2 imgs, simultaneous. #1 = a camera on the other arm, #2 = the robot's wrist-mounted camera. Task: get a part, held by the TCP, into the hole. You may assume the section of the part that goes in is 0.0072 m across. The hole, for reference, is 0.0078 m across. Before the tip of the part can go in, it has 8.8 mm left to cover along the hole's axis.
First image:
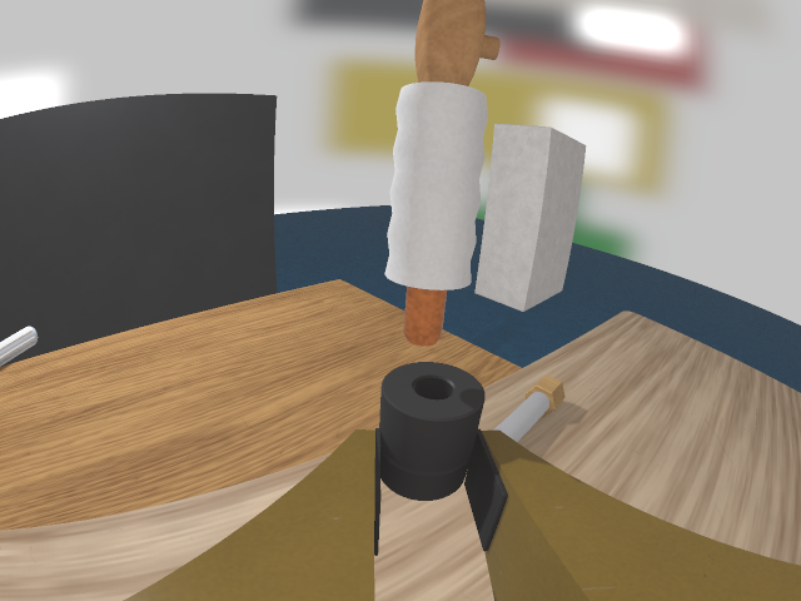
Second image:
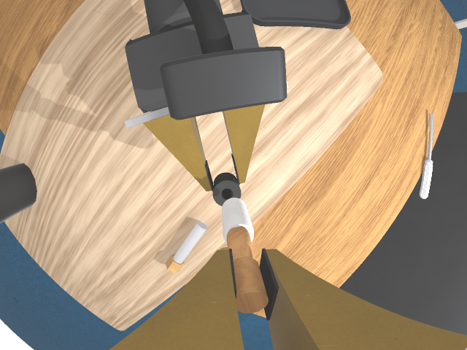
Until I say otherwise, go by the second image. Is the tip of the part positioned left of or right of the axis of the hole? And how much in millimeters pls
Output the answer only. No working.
3.2 mm right

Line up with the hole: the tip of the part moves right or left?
Left
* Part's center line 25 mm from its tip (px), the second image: (235, 218)
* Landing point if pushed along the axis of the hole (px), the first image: (417, 378)
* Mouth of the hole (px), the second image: (227, 194)
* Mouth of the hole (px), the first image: (433, 386)
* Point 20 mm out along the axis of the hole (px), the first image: (446, 288)
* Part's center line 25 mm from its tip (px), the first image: (434, 204)
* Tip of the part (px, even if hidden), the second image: (232, 201)
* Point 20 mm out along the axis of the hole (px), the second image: (228, 205)
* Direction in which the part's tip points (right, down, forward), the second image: [-0.07, -0.26, 0.96]

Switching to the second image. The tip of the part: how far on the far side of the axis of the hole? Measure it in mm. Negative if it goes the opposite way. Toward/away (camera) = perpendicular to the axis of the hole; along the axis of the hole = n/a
2.7

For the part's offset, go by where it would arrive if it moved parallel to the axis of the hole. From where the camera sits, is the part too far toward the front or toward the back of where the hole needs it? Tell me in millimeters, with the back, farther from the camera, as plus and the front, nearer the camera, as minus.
+2.7 mm

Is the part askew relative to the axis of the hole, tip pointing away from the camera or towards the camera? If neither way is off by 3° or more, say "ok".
ok

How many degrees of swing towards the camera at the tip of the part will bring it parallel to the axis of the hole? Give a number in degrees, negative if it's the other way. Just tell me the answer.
0
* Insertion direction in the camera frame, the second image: [-0.07, -0.26, 0.96]
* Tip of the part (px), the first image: (421, 339)
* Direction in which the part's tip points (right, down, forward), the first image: [-0.07, 0.94, 0.34]
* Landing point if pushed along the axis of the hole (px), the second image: (231, 197)
